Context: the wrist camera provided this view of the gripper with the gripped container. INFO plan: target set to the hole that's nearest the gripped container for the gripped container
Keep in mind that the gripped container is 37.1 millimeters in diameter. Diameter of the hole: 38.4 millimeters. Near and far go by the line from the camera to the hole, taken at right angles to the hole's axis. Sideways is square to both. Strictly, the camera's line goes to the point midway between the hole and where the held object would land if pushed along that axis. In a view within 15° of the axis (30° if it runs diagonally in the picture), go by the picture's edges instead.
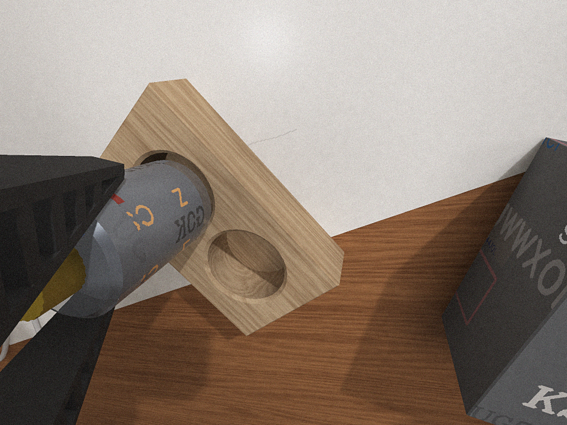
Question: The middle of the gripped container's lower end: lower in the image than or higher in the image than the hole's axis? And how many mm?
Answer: 2 mm lower
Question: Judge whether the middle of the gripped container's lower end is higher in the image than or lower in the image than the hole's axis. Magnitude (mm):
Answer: 2 mm lower
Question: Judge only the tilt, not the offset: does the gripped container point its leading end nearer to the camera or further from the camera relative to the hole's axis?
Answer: Further
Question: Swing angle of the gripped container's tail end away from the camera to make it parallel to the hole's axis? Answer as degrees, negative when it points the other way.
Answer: 6
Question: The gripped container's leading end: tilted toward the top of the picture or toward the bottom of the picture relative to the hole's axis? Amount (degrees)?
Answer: 5 degrees down
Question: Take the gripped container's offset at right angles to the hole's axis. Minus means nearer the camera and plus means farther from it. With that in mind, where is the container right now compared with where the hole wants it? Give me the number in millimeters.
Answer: -1 mm
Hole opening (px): [171, 196]
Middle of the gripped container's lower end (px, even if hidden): [173, 202]
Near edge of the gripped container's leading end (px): [200, 183]
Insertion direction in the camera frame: [0.25, -0.44, 0.86]
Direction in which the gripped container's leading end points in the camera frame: [0.22, -0.32, 0.92]
